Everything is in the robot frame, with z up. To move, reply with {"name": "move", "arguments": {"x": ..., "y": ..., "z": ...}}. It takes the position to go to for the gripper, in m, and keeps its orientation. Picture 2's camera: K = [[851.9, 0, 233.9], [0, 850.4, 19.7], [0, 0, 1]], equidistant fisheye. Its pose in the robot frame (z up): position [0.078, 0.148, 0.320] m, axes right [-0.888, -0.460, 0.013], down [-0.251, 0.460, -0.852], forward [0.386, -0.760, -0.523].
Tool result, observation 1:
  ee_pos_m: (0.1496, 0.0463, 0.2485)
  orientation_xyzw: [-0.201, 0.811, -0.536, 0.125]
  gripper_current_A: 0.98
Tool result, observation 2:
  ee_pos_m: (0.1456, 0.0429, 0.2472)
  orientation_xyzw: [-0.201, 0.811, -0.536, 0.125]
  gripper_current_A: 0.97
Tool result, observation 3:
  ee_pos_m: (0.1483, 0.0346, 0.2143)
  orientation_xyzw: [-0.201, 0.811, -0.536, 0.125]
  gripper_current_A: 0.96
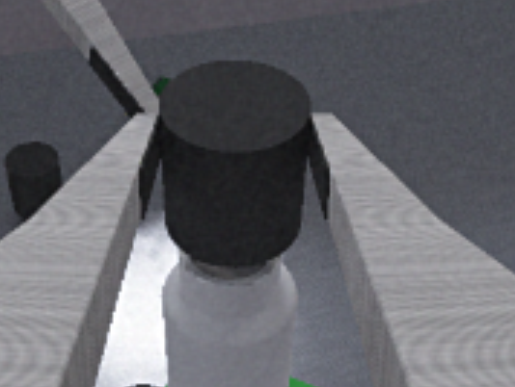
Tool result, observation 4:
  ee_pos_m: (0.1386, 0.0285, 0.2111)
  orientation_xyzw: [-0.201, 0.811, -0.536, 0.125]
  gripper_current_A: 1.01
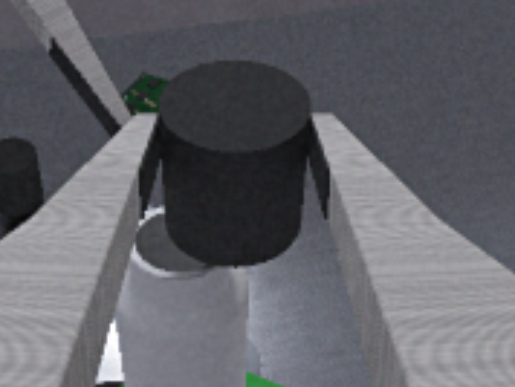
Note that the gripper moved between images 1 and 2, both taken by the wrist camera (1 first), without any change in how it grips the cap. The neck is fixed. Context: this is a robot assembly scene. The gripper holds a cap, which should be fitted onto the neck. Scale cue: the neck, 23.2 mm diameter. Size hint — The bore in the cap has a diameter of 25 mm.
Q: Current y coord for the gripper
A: 0.0285 m
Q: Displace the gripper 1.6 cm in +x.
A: {"name": "move", "arguments": {"x": 0.1546, "y": 0.0285, "z": 0.2111}}
